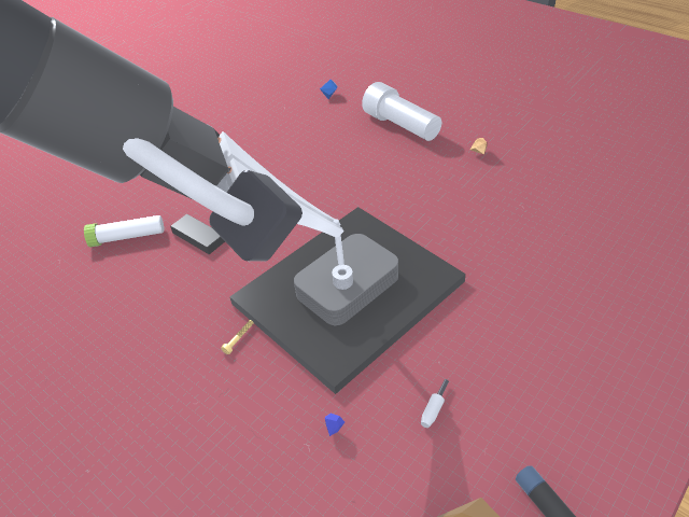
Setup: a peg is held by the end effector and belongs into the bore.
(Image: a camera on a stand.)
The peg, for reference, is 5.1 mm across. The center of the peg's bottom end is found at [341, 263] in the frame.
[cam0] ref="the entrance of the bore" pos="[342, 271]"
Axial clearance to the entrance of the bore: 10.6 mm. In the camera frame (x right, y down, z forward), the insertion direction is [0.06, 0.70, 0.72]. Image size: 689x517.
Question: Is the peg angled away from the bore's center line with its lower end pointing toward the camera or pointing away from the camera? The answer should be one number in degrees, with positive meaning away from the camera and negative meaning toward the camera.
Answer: 1.9

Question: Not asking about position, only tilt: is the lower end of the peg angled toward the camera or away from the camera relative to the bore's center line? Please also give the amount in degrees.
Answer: Away, 1.9°

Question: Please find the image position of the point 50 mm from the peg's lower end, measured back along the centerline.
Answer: [335, 221]

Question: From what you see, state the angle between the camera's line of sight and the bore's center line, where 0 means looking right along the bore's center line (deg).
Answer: 43.1°

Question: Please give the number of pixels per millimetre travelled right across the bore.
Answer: 1.2

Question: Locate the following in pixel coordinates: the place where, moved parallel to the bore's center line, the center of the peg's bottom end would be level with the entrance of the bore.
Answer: [342, 272]
